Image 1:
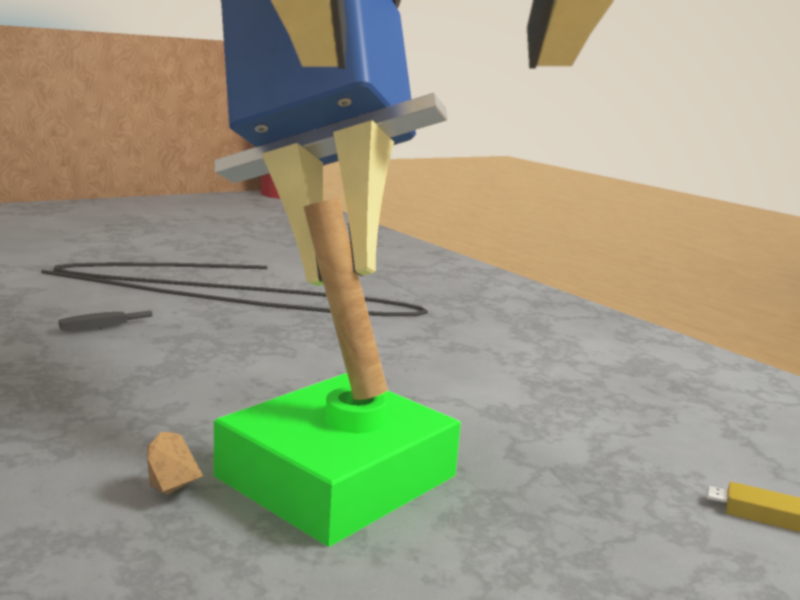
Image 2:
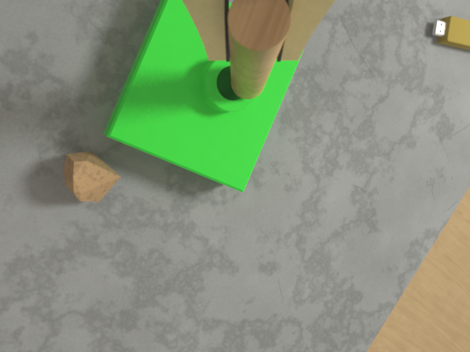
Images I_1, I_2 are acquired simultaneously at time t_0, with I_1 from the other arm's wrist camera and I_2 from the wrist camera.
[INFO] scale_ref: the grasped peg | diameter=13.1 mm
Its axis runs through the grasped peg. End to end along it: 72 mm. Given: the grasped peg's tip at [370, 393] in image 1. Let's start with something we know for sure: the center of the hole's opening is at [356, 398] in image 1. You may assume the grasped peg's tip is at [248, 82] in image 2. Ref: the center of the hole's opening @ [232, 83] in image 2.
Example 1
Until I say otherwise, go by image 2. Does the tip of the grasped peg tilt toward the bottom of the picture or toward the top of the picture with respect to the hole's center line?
Down

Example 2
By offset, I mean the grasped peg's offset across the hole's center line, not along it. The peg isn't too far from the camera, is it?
Yes, it is.

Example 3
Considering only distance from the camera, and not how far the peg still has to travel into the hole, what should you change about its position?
Move it closer to the camera

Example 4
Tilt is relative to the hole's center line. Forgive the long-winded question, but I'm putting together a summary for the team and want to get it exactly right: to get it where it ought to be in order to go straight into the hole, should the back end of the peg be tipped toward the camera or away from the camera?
Away

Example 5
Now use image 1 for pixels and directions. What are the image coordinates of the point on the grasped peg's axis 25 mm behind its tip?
[353, 328]

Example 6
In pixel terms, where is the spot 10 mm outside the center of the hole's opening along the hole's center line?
[357, 372]

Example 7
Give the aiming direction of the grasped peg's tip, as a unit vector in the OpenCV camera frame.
[0.24, 0.97, 0.09]

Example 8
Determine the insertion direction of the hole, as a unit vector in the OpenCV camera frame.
[-0.07, 0.95, 0.30]

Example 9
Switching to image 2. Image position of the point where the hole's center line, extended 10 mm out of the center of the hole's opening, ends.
[242, 81]

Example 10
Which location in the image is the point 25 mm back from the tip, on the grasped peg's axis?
[250, 68]

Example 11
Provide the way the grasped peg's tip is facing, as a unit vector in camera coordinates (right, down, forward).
[0.00, -0.05, 1.00]

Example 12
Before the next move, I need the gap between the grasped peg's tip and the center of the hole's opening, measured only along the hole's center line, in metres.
0.003

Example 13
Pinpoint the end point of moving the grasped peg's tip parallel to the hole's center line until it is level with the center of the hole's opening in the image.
[245, 82]

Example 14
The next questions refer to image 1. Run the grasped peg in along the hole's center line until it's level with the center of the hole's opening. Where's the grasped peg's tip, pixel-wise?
[370, 400]

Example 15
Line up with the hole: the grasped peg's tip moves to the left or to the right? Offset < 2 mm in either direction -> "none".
Left
